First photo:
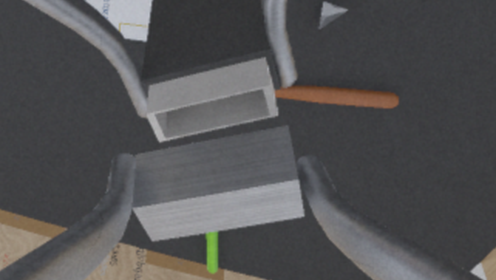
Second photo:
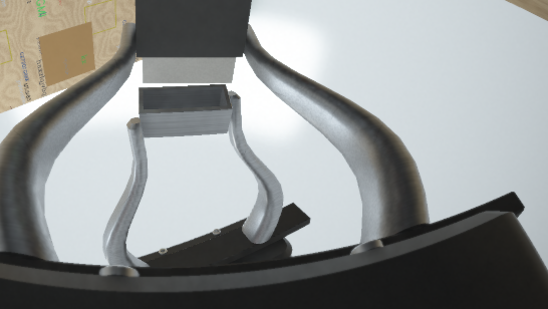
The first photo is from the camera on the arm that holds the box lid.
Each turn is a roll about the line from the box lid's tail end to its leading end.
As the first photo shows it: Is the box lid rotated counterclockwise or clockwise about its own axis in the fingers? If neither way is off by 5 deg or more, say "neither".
counterclockwise
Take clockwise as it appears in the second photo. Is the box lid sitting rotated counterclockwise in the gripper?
no
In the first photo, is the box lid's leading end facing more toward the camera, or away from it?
away
